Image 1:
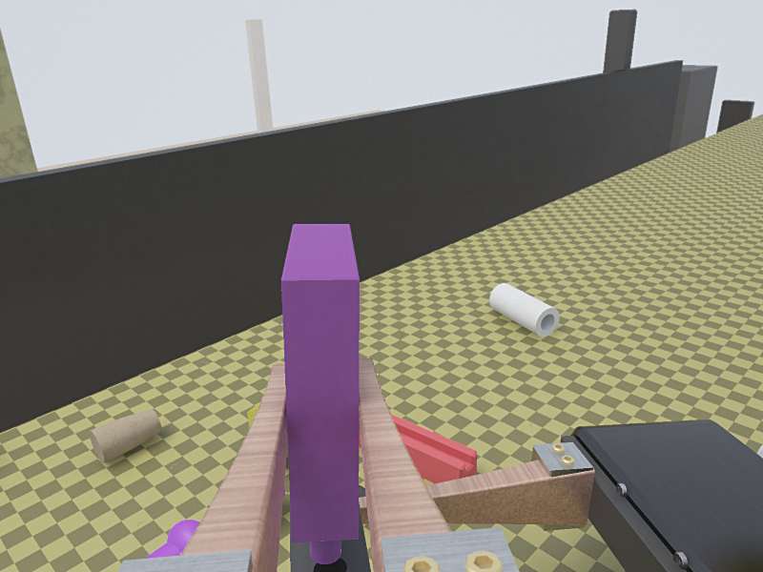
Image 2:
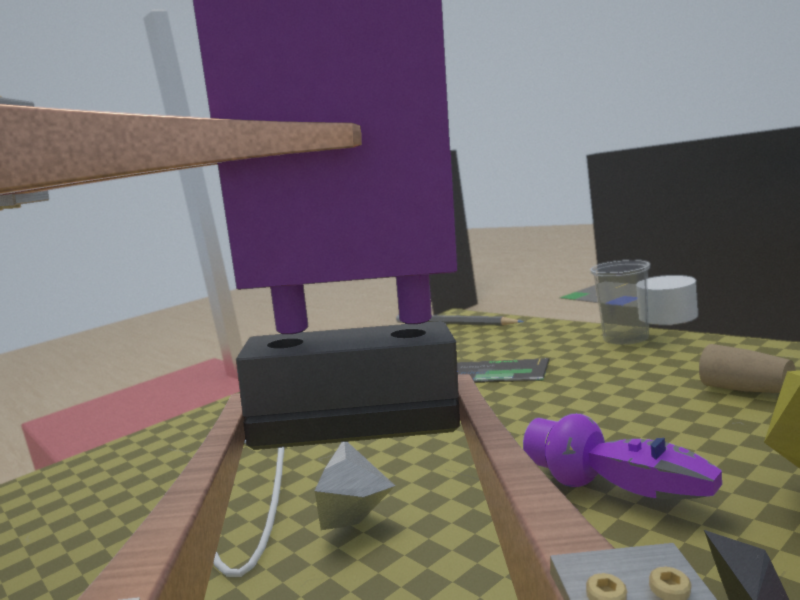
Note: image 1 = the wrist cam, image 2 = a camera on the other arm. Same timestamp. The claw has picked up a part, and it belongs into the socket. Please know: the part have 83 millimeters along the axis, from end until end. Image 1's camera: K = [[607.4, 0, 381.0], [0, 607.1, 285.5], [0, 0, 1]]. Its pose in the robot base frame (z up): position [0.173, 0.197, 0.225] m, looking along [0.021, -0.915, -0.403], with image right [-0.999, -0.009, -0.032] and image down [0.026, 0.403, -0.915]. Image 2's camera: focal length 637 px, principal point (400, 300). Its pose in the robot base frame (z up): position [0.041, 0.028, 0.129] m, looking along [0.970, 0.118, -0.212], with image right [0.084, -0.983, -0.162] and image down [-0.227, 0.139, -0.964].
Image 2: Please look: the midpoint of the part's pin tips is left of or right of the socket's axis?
Right
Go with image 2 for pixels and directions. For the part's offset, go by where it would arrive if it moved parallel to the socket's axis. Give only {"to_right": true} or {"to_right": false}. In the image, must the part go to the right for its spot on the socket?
{"to_right": false}
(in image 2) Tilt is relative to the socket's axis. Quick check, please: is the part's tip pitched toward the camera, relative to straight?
No
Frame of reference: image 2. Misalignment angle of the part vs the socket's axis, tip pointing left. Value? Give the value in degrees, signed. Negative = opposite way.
-1
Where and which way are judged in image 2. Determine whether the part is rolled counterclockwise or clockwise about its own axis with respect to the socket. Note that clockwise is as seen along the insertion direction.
Clockwise
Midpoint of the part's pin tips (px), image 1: (325, 516)
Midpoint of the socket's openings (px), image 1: (326, 529)
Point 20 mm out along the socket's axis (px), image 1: (321, 472)
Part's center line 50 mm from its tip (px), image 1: (323, 364)
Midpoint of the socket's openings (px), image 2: (347, 338)
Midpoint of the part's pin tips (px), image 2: (354, 325)
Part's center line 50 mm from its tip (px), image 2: (333, 120)
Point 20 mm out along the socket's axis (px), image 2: (340, 260)
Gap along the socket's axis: 3 mm
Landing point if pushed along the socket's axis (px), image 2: (355, 337)
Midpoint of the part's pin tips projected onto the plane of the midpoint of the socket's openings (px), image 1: (326, 525)
